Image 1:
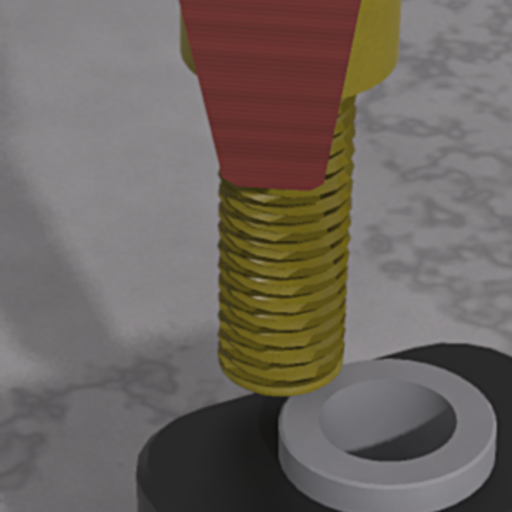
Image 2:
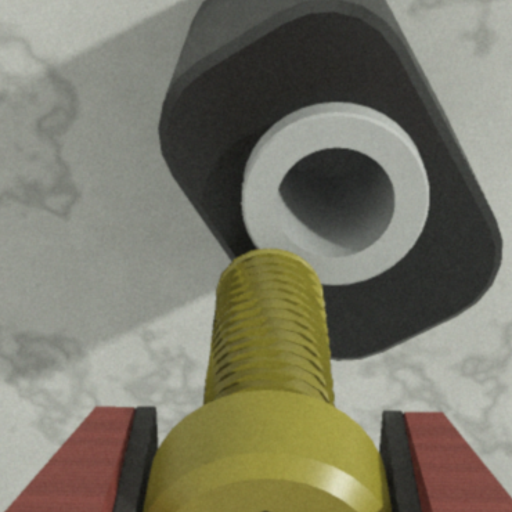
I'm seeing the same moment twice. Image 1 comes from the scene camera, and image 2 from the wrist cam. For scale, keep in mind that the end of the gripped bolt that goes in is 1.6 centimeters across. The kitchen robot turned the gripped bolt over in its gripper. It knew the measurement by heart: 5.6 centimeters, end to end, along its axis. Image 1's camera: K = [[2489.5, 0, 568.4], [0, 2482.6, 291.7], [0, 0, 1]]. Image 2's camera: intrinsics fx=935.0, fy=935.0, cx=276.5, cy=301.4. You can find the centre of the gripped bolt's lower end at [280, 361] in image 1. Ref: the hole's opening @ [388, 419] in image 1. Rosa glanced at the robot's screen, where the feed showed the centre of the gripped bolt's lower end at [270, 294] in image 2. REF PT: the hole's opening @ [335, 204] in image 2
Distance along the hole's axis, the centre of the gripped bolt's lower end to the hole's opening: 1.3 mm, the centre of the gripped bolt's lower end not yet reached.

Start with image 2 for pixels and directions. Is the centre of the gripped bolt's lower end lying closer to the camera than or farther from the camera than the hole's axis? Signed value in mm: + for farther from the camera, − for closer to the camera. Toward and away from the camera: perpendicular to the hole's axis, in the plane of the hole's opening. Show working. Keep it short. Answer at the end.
Image 2: tip at [270, 294], hole at [335, 204]
Image 1: tip at [280, 361], hole at [388, 419]
Let g be the gap along the axis, d the offset away from image 2's camera, and s the offset to the right in image 2
s ≈ -9.9 mm
In image 2 it looks 11.8 mm out along the axis: 0.4 g + 0.91 d + 0.09 s = 11.8
In image 1 it looks 6.9 mm out along the axis: 0.8 g - 0.01 d - 0.6 s = 6.9
Solving: g = 1.4 mm, d = 13.3 mm
So: +13.3
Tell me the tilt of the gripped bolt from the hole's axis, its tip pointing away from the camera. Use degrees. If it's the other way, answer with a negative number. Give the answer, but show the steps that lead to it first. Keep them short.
If it were straight, the gripped bolt would be seen about 29° from end-on
It's seen about 28° from end-on
Its back end leans 29 - 28 = 1° closer to the camera, so its tip points farther from the camera
So: +1
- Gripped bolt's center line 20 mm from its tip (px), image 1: [284, 226]
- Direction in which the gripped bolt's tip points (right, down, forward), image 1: [-0.09, 0.83, 0.56]
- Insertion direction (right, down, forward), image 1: [-0.06, 0.83, 0.55]
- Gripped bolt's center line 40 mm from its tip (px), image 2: [268, 465]
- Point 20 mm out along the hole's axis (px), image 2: [343, 270]
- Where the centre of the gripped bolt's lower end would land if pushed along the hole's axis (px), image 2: [270, 290]
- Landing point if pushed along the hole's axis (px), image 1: [280, 370]
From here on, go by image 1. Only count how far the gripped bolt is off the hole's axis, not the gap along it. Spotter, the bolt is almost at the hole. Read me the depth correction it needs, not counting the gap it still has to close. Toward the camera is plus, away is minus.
+10.2 mm
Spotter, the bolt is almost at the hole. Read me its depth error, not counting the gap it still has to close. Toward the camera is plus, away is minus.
-10.2 mm
